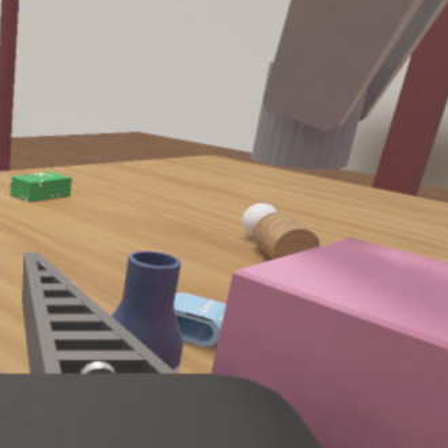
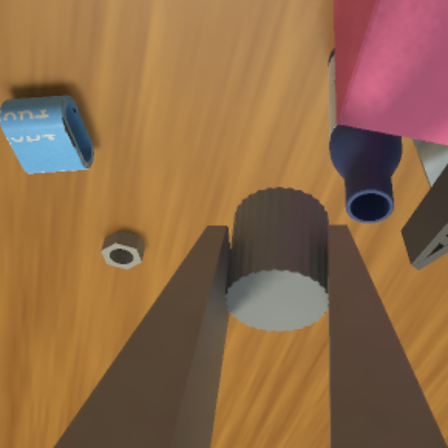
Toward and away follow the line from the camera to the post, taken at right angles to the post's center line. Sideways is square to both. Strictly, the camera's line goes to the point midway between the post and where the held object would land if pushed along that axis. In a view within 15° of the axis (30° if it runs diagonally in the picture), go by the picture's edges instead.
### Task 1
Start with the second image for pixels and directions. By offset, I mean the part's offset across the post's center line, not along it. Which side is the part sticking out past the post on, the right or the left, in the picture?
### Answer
left
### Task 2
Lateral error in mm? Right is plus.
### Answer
-19 mm
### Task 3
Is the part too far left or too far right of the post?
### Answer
left
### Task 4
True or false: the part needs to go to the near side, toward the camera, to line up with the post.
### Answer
False
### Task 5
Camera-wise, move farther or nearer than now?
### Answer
Farther
